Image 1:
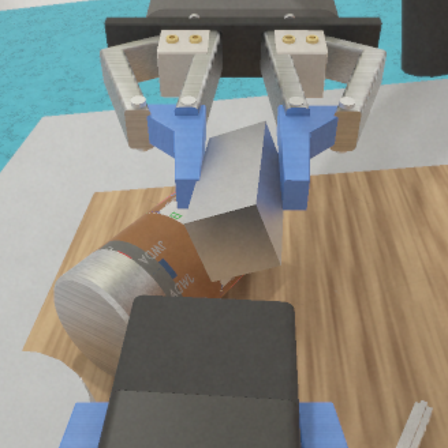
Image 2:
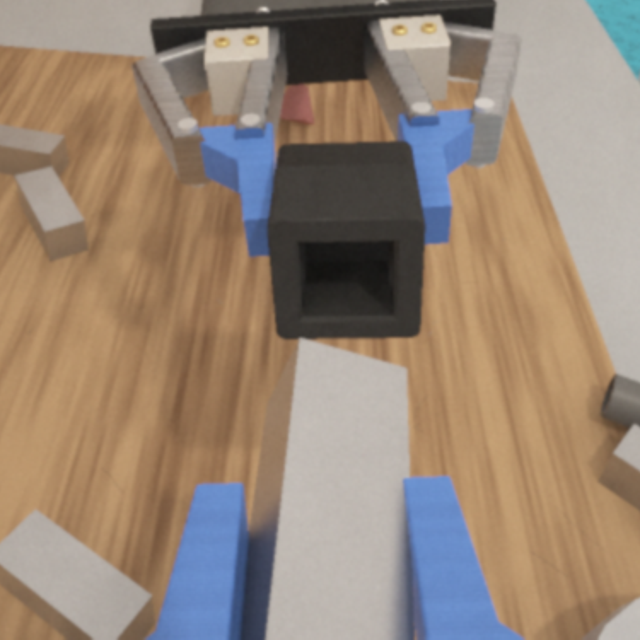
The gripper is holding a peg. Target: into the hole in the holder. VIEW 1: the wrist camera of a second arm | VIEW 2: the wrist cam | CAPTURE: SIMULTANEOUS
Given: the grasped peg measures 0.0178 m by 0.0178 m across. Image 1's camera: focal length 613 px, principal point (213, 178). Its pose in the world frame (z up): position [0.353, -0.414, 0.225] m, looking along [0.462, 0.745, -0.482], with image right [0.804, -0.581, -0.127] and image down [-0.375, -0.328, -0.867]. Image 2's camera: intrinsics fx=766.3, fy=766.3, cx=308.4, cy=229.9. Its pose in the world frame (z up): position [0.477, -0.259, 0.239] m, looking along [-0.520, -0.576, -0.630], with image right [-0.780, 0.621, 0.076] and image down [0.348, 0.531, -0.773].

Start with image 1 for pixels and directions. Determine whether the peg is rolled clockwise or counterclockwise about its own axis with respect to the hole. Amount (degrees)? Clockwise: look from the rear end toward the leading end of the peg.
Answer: clockwise, 21 degrees
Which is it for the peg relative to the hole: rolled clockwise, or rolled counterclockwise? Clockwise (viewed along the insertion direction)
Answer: clockwise
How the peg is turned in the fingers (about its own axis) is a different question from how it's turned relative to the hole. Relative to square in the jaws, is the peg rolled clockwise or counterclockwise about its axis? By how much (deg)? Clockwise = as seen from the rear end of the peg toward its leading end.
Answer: clockwise, 21 degrees
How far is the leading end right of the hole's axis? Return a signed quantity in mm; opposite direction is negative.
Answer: +2.2
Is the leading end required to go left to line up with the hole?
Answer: yes
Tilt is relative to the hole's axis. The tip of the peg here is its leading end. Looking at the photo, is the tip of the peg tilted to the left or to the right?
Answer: To the left.
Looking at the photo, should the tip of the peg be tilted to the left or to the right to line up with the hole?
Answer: To the right.
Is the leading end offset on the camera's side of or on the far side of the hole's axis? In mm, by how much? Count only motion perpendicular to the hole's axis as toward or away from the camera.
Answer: camera's side, 1.6 mm
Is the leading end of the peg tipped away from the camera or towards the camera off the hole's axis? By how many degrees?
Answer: towards, 6 degrees
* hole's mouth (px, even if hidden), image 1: (214, 350)
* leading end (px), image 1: (232, 244)
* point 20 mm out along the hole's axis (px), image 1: (220, 278)
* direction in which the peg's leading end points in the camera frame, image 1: [-0.12, 0.48, -0.87]
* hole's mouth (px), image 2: (347, 282)
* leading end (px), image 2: (334, 386)
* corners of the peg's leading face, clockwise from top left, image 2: (299, 337), (406, 367), (365, 430), (266, 403)
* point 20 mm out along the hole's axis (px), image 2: (348, 352)
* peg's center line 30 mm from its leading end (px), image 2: (323, 565)
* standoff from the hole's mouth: 29.7 mm
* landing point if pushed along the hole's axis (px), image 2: (335, 276)
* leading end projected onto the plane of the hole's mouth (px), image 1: (225, 345)
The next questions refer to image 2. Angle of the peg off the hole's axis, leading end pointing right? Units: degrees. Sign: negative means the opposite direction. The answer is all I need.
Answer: +3
